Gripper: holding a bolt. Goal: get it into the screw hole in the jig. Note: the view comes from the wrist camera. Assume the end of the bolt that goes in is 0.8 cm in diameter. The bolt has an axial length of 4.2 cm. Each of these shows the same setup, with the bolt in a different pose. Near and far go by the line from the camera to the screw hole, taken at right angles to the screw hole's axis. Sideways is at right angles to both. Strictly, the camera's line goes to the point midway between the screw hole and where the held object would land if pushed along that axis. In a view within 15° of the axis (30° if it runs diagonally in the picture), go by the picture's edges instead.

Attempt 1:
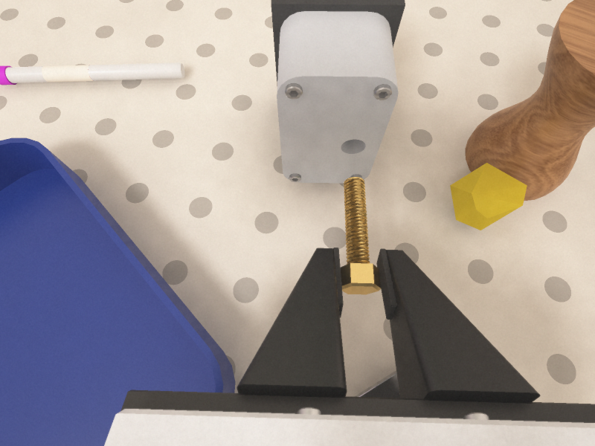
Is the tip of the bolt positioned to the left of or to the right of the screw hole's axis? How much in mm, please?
left, 0.4 mm
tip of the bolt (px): (354,181)
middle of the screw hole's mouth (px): (353,146)
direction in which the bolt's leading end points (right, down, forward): [0.03, -0.91, 0.42]

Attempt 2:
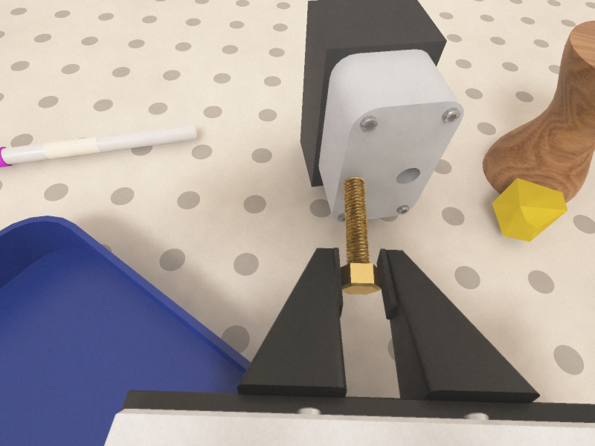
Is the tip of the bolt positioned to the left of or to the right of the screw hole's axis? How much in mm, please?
left, 19.5 mm
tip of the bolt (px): (354,181)
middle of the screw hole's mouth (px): (408,176)
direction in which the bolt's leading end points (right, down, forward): [0.03, -0.91, 0.42]

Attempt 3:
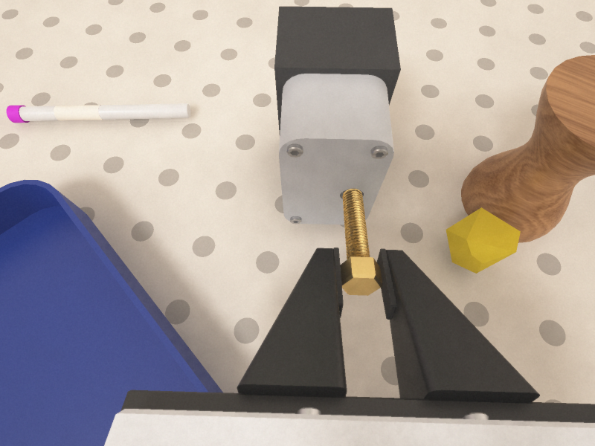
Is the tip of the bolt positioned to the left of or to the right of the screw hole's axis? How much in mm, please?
right, 0.3 mm
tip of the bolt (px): (352,195)
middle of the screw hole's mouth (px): (351,195)
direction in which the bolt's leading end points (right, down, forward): [0.04, -0.76, 0.65]
